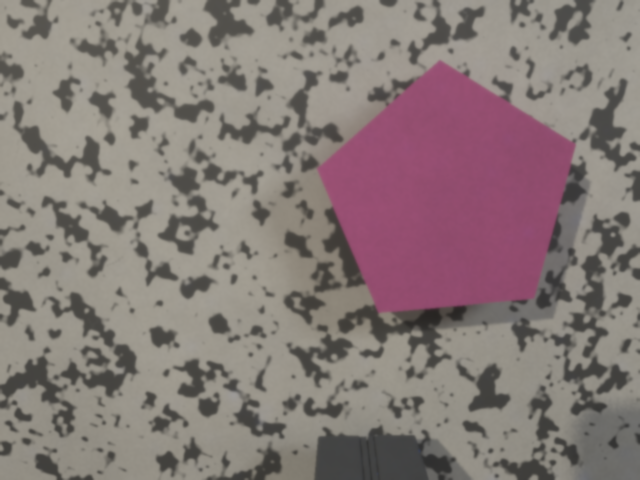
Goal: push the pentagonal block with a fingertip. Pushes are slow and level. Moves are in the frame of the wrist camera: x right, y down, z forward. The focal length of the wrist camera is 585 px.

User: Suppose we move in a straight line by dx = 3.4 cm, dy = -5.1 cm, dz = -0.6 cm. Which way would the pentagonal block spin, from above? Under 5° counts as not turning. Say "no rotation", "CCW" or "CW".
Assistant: CCW

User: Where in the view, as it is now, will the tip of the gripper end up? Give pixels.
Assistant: (530, 231)

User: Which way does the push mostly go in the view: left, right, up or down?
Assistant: up

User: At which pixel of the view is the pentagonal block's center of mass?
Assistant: (441, 197)
